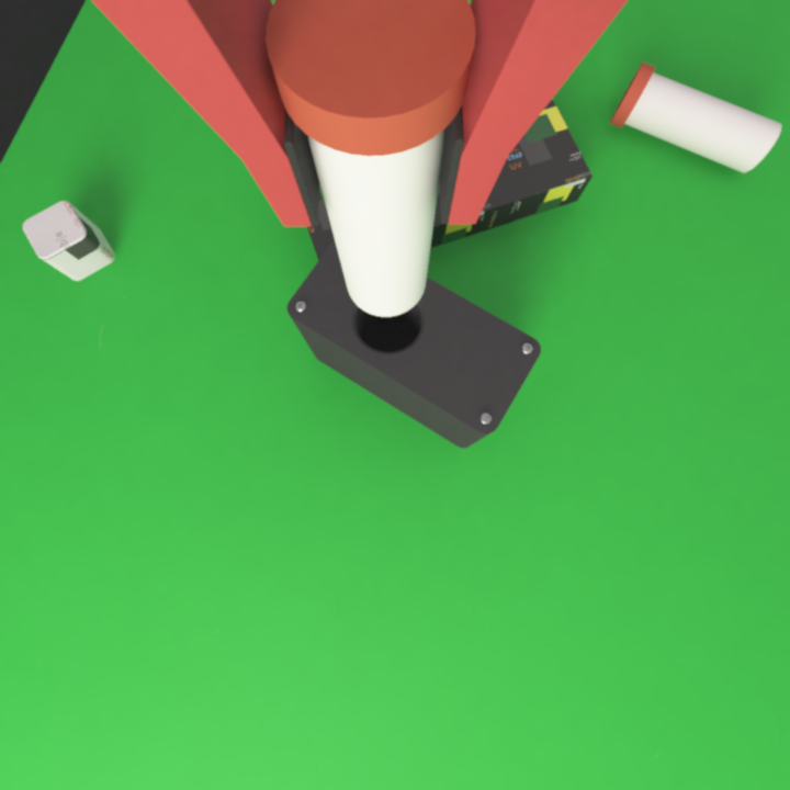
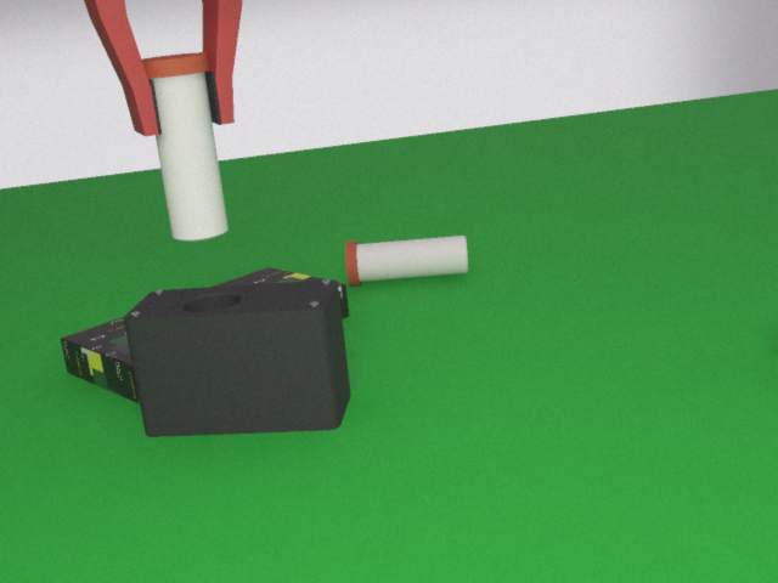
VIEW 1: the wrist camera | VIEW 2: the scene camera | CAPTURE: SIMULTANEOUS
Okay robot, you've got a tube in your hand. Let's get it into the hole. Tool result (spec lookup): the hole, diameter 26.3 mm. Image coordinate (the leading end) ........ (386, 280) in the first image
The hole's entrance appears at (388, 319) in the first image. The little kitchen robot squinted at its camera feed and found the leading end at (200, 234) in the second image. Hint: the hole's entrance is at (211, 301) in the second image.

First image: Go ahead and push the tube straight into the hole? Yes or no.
Yes. It's lined up and straight, so guide it straight in.
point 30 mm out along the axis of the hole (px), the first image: (386, 284)
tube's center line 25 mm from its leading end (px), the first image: (383, 237)
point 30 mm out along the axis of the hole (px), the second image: (201, 239)
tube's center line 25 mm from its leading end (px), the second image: (192, 180)
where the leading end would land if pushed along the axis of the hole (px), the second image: (211, 301)
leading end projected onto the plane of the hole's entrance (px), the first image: (388, 319)
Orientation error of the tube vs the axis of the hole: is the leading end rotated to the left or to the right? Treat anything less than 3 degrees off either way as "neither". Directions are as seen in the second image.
neither
